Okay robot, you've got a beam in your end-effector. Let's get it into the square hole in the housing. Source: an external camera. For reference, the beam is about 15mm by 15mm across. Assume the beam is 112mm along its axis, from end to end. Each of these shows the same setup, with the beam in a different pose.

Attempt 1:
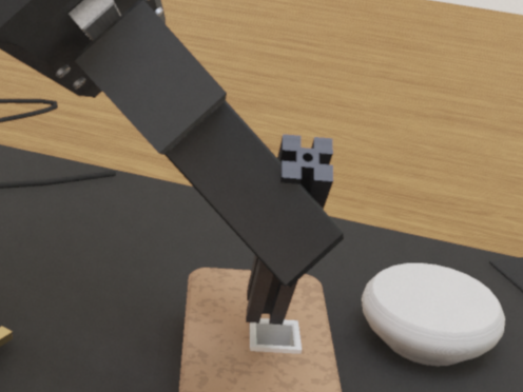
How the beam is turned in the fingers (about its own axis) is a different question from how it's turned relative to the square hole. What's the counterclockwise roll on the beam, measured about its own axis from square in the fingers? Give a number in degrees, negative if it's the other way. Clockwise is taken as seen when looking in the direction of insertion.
1
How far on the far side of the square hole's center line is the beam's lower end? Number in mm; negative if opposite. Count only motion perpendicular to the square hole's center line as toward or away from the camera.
-0.5
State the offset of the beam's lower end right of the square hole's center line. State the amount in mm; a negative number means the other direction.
-5.6
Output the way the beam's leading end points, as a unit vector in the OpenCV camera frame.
[-0.12, 0.49, 0.86]

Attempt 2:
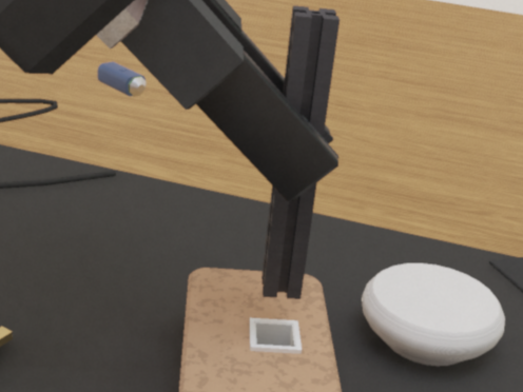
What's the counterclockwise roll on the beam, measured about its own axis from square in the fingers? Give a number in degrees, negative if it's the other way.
0
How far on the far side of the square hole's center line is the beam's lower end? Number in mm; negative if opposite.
0.0
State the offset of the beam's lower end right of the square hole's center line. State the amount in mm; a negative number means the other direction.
0.0
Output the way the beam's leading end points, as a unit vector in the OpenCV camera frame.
[-0.10, 0.89, 0.44]

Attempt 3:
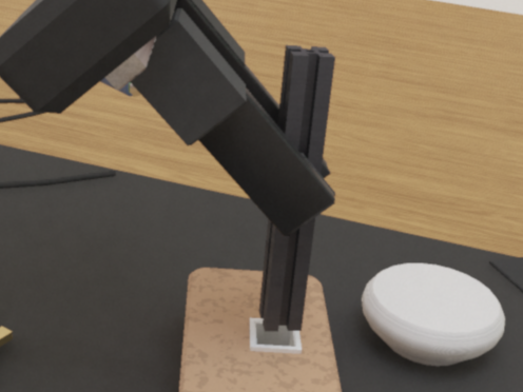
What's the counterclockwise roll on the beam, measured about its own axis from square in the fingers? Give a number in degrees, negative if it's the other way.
7
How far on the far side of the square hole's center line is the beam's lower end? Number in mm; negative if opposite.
-2.3
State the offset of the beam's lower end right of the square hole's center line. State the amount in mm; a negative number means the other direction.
1.3
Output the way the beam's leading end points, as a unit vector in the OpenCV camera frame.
[-0.09, 0.91, 0.40]

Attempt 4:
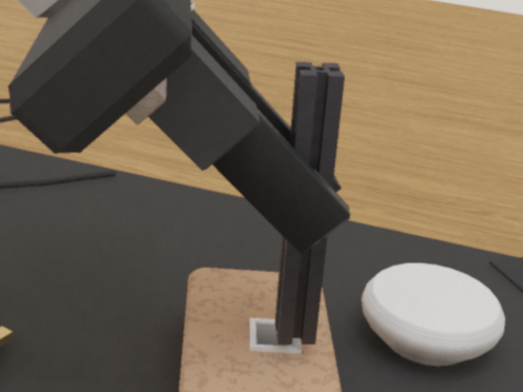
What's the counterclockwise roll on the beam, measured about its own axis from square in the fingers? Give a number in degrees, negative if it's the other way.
0
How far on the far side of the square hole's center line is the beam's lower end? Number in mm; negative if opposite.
-4.8
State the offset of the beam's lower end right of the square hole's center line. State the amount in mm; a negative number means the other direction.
8.0
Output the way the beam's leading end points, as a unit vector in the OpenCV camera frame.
[-0.06, 0.89, 0.45]

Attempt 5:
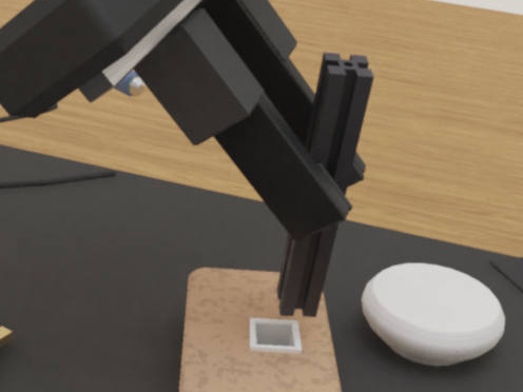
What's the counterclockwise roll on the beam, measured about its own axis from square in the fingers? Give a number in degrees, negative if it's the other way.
22
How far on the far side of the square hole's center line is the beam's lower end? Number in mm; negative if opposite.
7.1
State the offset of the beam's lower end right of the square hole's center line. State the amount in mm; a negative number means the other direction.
7.0
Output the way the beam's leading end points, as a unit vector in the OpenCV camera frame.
[-0.14, 0.79, 0.60]

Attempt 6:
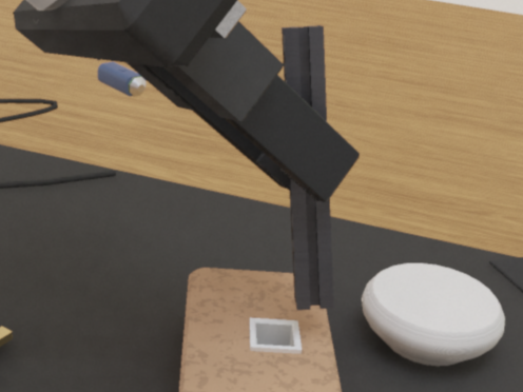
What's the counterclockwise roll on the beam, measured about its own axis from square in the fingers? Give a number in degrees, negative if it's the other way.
-25
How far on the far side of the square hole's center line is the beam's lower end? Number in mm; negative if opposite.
6.1
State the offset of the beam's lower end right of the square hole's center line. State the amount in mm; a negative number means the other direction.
14.1
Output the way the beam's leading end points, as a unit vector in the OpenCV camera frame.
[0.05, 0.97, 0.23]

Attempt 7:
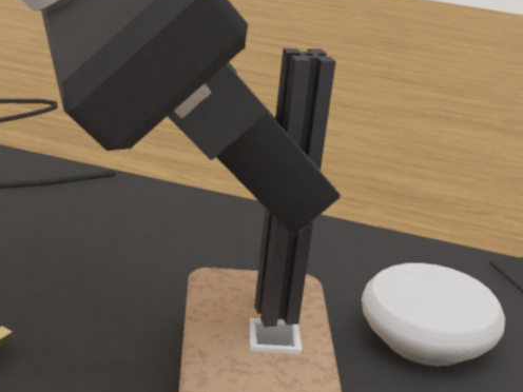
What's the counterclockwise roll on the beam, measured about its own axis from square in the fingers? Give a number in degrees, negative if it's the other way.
0
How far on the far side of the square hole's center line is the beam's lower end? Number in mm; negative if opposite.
4.2
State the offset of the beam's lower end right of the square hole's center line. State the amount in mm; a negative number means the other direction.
-0.4
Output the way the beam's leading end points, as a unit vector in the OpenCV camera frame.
[-0.10, 0.89, 0.44]

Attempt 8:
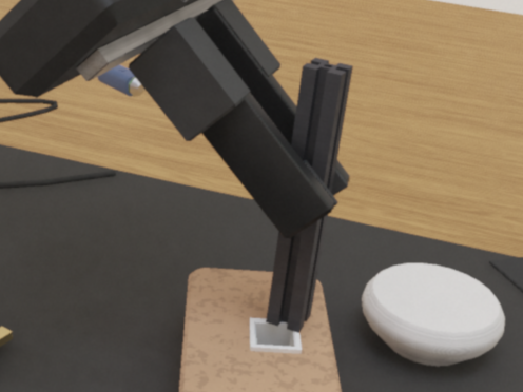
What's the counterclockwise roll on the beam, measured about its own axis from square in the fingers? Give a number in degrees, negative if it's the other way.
-4
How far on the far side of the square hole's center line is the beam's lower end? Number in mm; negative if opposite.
11.4
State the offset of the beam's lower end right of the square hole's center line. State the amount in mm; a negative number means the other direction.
4.8
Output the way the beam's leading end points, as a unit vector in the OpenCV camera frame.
[-0.12, 0.89, 0.43]
